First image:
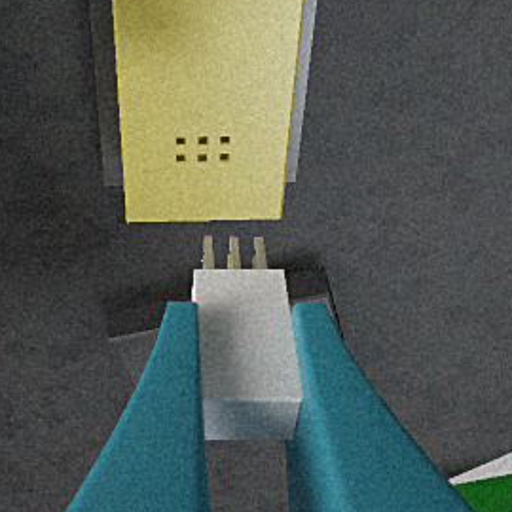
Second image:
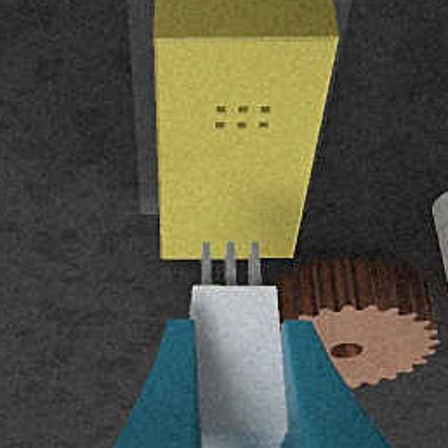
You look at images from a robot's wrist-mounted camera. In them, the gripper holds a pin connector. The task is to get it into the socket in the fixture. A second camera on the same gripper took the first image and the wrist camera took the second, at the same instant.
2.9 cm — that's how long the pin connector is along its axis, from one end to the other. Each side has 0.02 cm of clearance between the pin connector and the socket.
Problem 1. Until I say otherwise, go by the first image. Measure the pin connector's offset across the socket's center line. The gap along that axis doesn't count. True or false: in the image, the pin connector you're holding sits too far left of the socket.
False
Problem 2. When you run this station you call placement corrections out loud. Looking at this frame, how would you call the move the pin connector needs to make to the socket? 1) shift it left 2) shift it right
1
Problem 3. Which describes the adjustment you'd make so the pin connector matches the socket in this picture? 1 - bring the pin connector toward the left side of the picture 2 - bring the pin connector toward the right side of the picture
1
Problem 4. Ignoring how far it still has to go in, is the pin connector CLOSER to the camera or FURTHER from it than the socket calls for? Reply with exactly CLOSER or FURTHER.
CLOSER
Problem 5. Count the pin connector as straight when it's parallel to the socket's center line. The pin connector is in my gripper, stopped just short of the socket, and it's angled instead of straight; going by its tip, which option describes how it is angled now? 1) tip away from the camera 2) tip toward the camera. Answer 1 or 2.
1
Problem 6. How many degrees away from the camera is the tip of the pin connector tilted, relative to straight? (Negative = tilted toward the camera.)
3.1°
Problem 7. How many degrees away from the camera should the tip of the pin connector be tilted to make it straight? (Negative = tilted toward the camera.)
-3.1°
